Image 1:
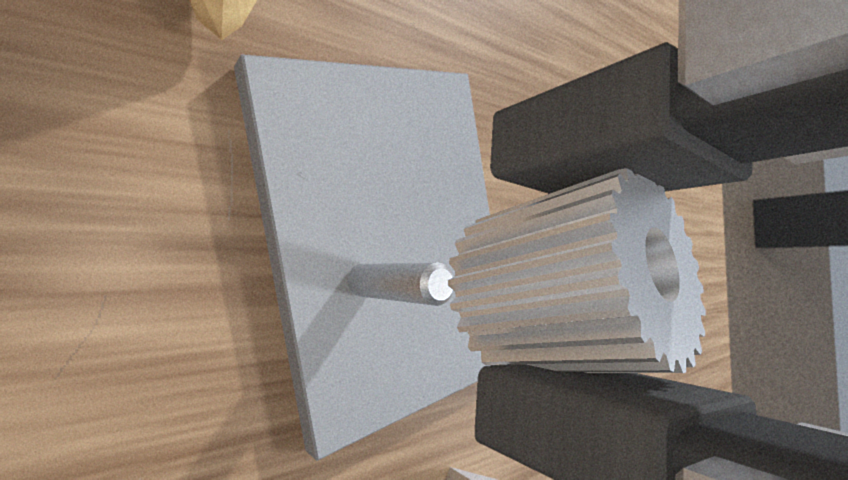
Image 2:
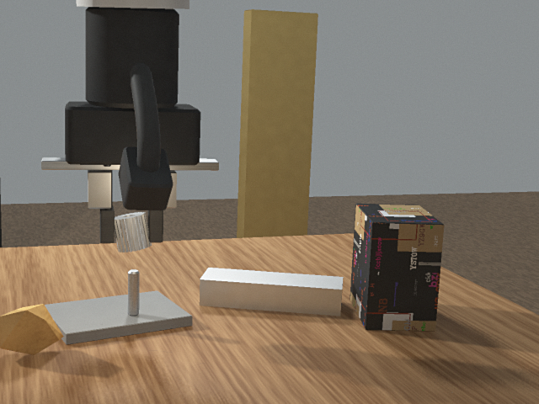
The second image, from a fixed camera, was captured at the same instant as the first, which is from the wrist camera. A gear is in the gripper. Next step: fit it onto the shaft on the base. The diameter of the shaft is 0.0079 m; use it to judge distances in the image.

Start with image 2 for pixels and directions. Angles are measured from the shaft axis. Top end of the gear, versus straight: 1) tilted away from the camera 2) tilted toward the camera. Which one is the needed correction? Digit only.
2
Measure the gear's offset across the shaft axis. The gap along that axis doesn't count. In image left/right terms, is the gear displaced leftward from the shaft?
No
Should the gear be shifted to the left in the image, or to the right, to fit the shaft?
It should be shifted to the left.
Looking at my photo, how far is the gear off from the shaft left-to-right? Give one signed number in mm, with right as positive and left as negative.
+0.6 mm
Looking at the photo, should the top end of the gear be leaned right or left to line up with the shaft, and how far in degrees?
Right, 11°
